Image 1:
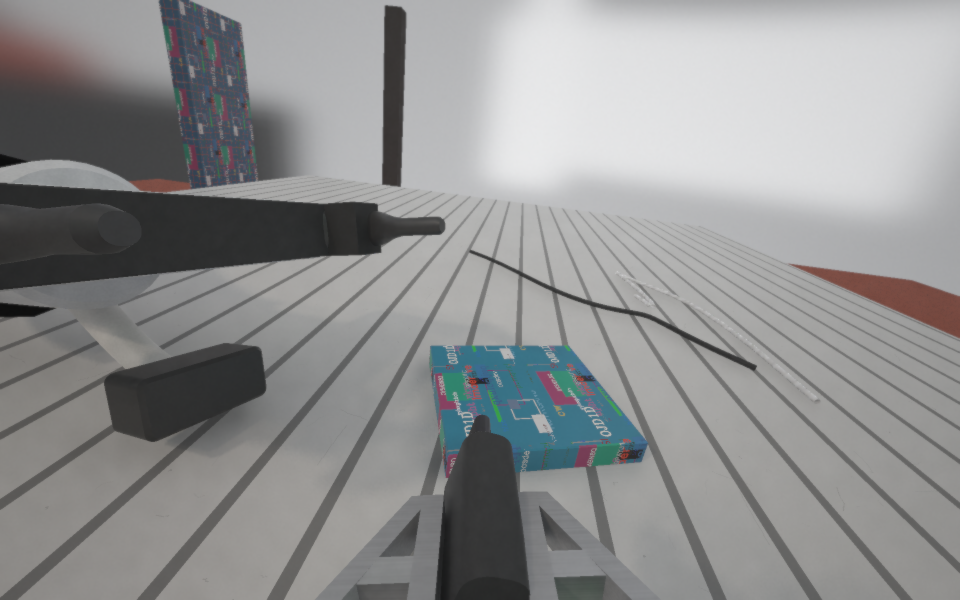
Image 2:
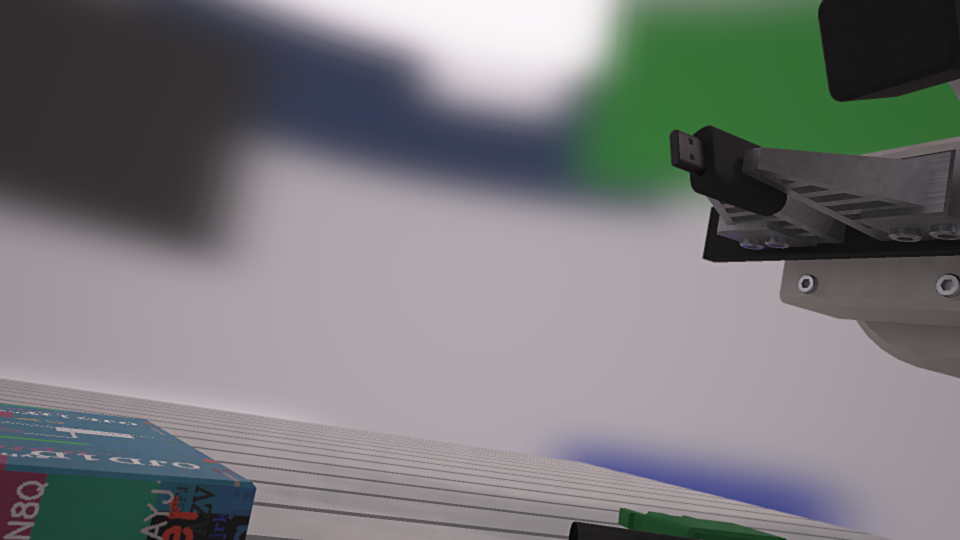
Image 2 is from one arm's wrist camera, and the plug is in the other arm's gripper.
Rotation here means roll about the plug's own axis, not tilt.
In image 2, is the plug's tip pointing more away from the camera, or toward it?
Toward
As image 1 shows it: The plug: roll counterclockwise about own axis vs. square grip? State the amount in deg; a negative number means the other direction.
-19
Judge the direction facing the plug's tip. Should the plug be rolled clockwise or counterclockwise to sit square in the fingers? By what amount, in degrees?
Clockwise, 19°
